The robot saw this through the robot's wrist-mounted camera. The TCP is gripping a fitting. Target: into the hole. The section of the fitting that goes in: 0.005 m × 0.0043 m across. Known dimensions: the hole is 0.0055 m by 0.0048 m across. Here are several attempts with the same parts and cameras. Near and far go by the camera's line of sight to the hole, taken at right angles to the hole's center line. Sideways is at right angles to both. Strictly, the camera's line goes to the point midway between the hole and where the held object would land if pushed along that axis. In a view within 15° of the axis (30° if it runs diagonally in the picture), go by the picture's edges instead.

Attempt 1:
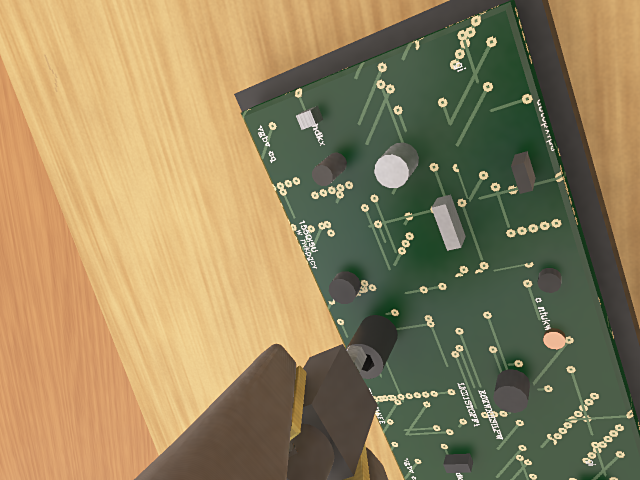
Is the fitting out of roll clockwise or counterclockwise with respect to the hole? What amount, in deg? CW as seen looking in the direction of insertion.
counterclockwise, 9°
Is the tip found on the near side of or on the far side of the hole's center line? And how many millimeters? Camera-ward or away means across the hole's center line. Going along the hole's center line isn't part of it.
near side, 3 mm
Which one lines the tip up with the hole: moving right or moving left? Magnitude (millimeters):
right, 2 mm
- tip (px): (355, 354)
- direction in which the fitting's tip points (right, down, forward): [0.27, -0.30, 0.91]

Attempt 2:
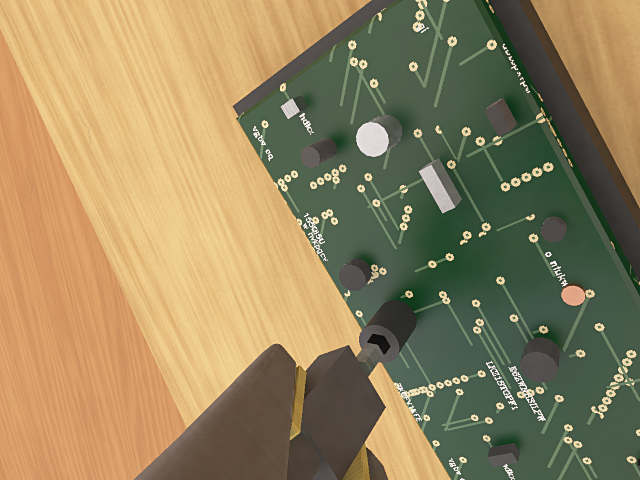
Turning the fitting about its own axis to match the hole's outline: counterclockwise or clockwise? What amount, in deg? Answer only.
0°
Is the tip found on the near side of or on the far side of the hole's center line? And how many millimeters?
0 mm
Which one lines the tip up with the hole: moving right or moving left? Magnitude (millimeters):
0 mm
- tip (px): (373, 352)
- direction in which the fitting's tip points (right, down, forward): [0.45, -0.36, 0.82]

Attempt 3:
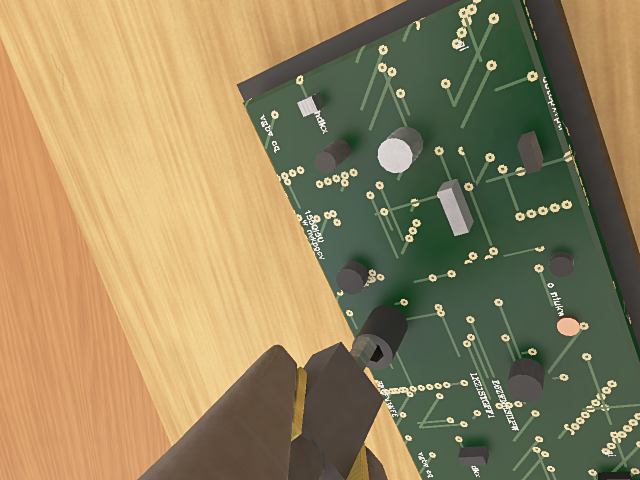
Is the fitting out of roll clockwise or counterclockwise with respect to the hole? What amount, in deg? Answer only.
counterclockwise, 13°
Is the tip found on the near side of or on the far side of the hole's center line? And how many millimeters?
near side, 3 mm
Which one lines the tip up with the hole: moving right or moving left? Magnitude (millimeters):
right, 2 mm
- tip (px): (366, 344)
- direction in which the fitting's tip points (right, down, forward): [0.39, -0.42, 0.82]

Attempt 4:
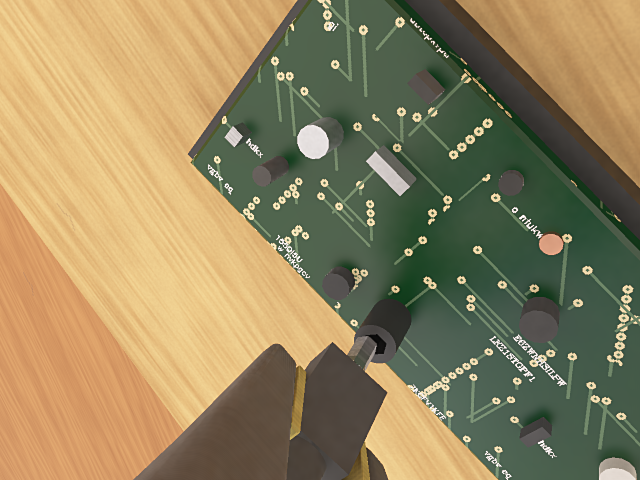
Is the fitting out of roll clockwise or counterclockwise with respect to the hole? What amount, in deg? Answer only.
counterclockwise, 2°
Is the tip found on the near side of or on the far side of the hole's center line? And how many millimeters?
far side, 1 mm
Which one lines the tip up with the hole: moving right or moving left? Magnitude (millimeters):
right, 1 mm
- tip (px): (366, 344)
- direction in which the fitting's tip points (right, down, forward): [0.39, -0.42, 0.82]

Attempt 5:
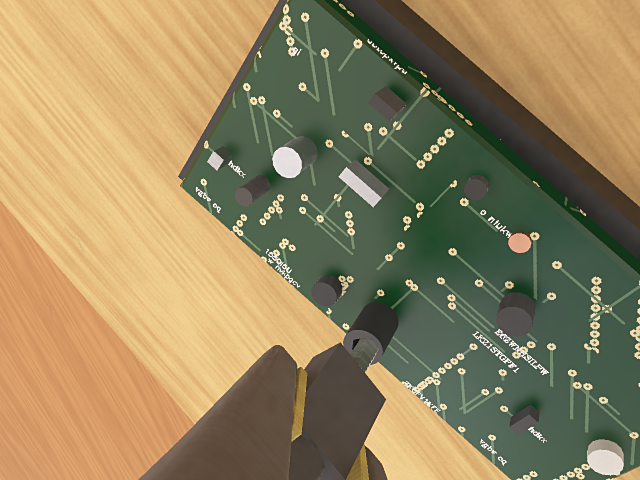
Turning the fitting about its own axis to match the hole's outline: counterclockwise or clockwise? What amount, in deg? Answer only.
counterclockwise, 12°
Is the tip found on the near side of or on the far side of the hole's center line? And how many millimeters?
near side, 5 mm
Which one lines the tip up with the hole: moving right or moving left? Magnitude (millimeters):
left, 1 mm
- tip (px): (368, 346)
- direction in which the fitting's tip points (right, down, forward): [0.41, -0.41, 0.82]
